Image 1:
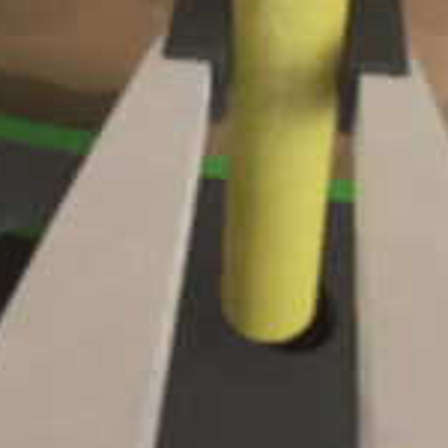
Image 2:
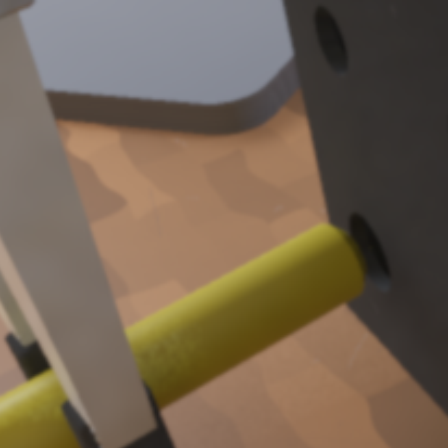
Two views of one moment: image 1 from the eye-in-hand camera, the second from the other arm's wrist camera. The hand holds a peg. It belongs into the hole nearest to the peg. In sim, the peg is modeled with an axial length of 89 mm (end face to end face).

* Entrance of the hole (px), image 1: [290, 308]
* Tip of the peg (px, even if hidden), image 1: [267, 309]
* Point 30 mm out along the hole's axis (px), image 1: [337, 158]
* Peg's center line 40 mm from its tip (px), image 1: [283, 80]
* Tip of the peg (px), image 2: [350, 254]
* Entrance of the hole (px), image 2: [369, 252]
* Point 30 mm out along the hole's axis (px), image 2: [196, 328]
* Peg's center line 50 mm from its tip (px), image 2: [52, 421]
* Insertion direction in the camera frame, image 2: [0.86, -0.42, 0.29]
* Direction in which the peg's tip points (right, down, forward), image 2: [0.78, -0.51, 0.37]
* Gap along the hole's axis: 5 mm
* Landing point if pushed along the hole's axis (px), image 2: [377, 242]
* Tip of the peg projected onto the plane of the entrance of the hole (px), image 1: [260, 331]
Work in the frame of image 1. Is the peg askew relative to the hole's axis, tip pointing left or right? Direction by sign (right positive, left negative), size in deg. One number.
8
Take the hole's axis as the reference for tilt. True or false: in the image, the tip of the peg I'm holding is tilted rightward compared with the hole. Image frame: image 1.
True
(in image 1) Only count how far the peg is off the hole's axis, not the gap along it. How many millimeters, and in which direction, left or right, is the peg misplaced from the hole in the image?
3 mm, left
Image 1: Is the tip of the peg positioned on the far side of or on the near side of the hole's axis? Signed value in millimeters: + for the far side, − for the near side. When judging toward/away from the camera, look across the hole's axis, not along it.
-5
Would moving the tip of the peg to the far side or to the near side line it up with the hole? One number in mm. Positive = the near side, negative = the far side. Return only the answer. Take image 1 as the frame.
-5
